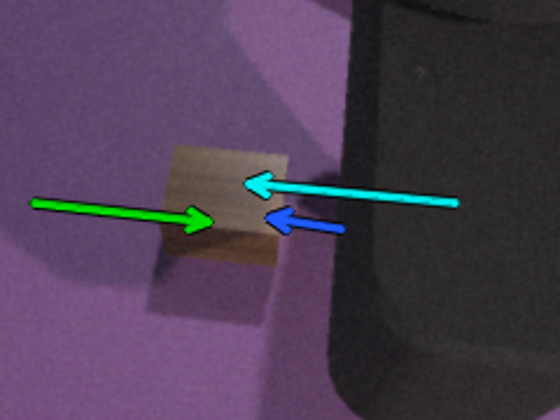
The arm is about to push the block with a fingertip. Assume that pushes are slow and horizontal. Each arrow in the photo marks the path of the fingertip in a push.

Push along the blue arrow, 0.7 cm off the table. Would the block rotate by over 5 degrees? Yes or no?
No
